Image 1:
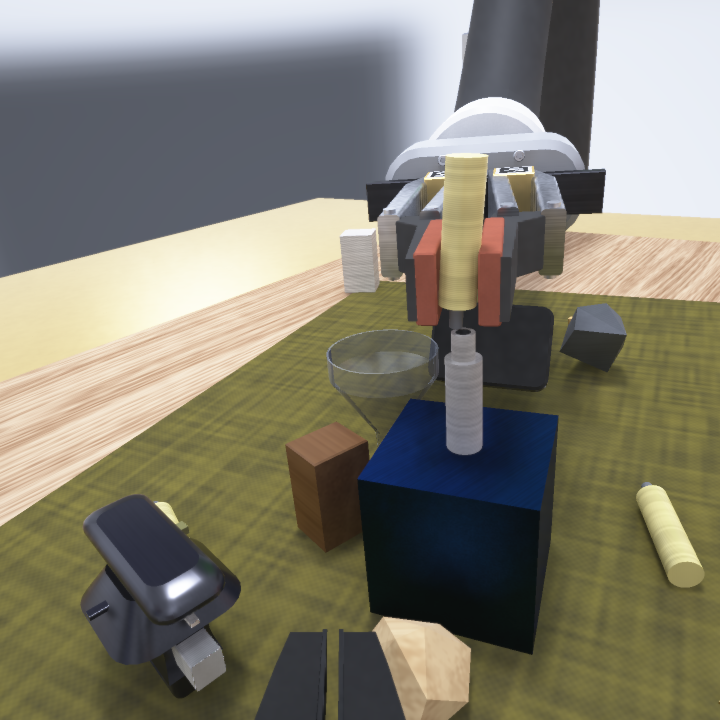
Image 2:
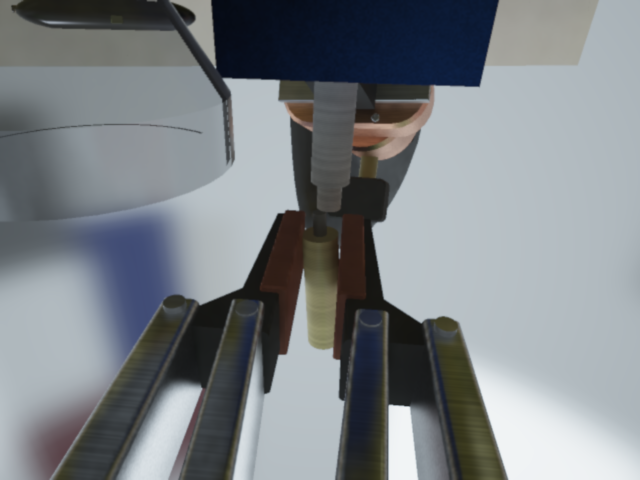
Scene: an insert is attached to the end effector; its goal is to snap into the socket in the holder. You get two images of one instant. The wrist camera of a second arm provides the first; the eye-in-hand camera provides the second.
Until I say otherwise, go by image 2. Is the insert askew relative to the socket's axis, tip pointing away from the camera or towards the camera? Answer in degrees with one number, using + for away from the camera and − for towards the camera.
0

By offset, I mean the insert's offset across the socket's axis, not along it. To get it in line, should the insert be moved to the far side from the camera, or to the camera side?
To the far side from the camera, 3.3 mm.

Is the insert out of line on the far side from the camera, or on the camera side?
On the camera side, 3.3 mm.
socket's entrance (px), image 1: (463, 332)
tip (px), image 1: (455, 326)
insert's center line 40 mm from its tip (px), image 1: (464, 188)
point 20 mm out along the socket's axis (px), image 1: (462, 265)
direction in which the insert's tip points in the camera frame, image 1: [0.01, 0.91, 0.42]
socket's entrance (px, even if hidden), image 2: (328, 207)
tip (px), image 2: (319, 212)
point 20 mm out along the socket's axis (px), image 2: (325, 264)
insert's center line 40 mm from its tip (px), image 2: (323, 319)
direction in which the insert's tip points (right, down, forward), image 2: [-0.03, -0.87, -0.49]
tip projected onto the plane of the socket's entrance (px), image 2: (319, 211)
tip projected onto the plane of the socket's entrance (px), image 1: (455, 327)

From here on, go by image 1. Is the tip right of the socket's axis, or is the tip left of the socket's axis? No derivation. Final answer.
left

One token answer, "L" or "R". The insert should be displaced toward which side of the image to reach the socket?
R
